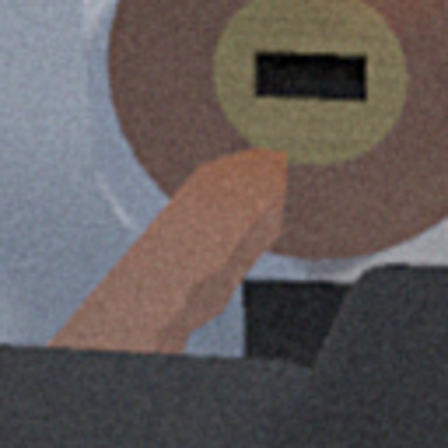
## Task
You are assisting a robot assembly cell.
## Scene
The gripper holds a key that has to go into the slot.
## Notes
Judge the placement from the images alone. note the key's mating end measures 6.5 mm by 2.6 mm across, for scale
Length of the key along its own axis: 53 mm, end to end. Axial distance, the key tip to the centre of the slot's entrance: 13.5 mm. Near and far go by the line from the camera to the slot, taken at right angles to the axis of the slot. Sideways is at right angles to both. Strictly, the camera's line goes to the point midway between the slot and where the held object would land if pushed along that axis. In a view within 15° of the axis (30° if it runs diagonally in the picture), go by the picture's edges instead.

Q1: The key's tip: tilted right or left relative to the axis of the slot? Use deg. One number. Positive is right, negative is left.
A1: 4
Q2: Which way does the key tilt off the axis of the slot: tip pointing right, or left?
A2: Right
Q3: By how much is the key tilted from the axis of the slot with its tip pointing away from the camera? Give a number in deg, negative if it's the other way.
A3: 2
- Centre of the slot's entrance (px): x=310, y=76
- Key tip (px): x=270, y=170
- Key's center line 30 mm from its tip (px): x=88, y=405
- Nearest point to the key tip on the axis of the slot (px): x=257, y=165
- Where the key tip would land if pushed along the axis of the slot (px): x=321, y=80
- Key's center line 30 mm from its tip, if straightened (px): x=114, y=440
